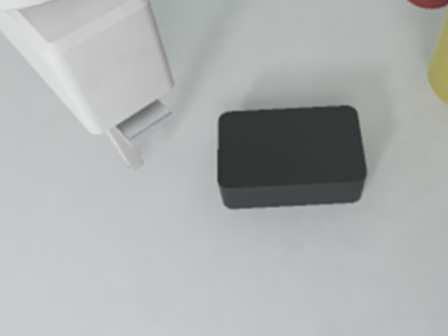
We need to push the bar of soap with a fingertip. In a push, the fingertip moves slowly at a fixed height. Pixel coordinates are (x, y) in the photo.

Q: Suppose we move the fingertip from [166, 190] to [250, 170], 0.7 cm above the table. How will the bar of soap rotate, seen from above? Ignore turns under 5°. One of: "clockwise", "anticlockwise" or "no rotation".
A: no rotation
